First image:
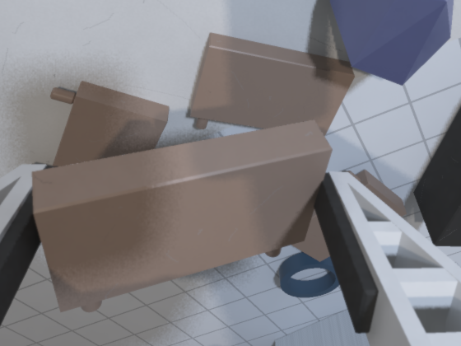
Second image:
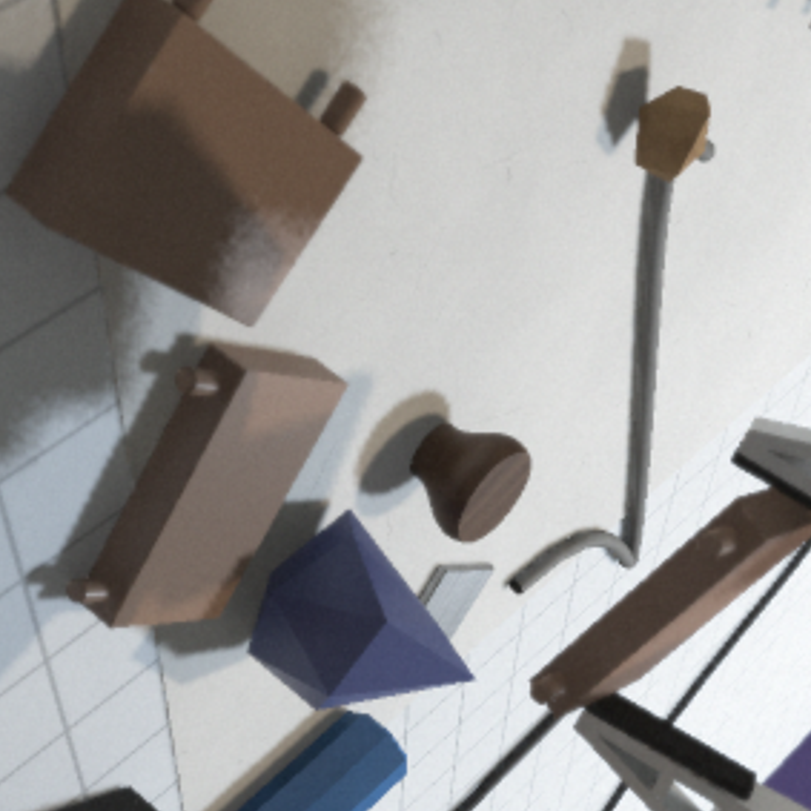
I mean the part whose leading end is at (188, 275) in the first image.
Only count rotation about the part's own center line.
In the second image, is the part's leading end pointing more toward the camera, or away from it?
Toward
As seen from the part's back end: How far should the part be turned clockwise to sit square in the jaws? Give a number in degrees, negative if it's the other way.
17
